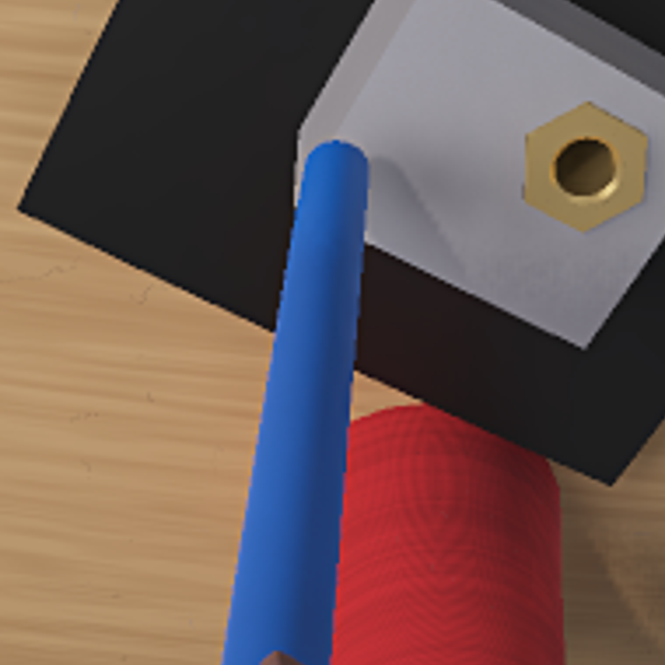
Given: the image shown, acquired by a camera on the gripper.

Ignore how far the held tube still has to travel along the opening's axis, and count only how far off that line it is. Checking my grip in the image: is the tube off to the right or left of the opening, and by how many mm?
Left, 34.6 mm
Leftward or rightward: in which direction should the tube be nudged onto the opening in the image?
Rightward
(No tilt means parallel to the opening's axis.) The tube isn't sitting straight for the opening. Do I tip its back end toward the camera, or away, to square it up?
Toward
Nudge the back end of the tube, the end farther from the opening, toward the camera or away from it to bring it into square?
Toward the camera
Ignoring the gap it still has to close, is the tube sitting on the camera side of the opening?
Yes
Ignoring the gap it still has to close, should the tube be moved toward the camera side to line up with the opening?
No
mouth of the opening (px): x=586, y=170
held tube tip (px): x=337, y=170
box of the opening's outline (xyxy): [555, 141, 617, 198]
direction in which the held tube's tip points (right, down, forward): [0.01, -0.48, 0.87]
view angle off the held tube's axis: 27.0 deg
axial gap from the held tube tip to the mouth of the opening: 9.8 mm
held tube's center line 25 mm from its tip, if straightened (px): x=336, y=252
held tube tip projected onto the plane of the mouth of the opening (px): x=337, y=143
